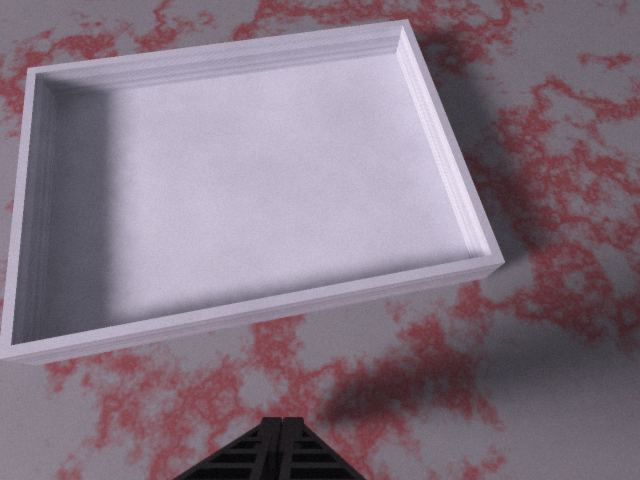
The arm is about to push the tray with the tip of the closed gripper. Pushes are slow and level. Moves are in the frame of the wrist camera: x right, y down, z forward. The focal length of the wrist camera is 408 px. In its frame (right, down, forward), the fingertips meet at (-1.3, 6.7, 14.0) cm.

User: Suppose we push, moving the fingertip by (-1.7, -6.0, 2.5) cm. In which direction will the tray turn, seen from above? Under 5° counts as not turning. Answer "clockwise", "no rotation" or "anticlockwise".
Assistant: no rotation
